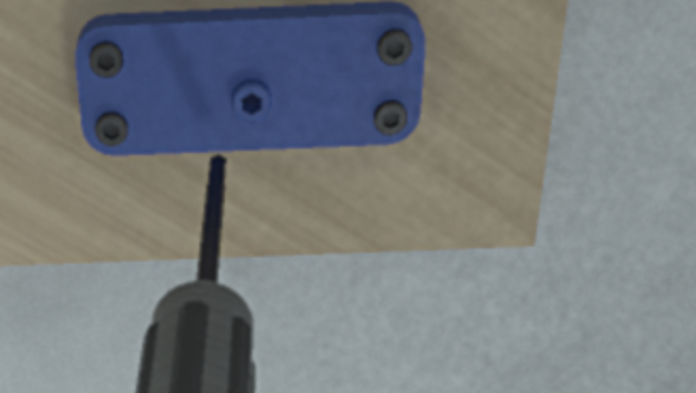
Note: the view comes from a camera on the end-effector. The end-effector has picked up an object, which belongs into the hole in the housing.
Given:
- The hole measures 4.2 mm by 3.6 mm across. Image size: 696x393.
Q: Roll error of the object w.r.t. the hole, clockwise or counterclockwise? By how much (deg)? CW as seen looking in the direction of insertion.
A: Clockwise, 3°
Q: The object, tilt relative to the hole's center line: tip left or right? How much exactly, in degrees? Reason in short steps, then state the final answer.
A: Tip at x=218, y=161
50 mm back along its center line: x=204, y=308
If it were straight, that would be at x=223, y=307
The difference has a component of 18.7 px left
At about 6.67 px/mm, that's 18.7 / 6.67 = 2.8 mm
Its back end leans asin(2.8 / 50) = 3° that way, so its tip points right
Answer: Right, 3°
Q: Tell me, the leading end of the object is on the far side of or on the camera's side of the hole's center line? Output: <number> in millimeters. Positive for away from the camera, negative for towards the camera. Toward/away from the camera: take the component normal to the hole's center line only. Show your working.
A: Tip at x=218, y=161, hole at x=251, y=104
Gap along the axis ≈ 4.3 mm
Pushed straight in, it lands at x=217, y=151
Its miss has a component of 44.6 px away from the camera
Scale that way ≈ 5.37 px/mm
Offset = 44.6 / 5.37 = 8.3 mm
Answer: 8.3
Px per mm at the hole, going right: 5.7
